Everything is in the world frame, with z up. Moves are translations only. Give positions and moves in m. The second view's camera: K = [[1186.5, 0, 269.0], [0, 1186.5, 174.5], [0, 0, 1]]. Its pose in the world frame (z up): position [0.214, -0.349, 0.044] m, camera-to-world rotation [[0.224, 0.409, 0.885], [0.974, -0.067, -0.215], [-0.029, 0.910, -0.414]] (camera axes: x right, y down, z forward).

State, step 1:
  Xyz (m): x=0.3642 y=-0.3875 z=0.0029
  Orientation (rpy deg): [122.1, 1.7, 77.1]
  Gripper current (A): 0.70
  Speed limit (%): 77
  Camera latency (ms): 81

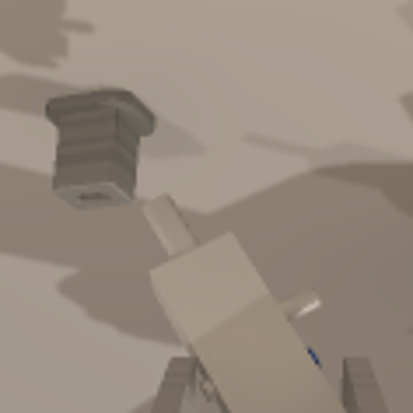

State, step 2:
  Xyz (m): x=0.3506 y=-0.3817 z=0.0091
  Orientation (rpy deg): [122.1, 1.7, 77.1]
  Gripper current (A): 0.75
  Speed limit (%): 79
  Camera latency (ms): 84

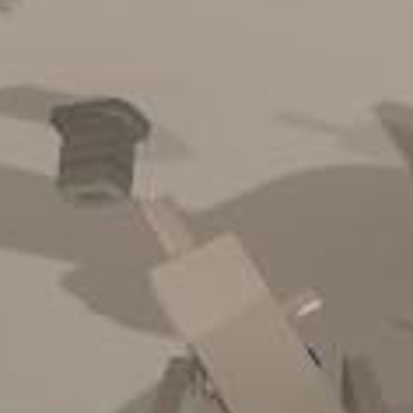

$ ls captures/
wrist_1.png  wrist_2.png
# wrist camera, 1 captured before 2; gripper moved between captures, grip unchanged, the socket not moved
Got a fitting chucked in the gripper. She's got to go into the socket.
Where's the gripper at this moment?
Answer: x=0.3506 y=-0.3817 z=0.0091
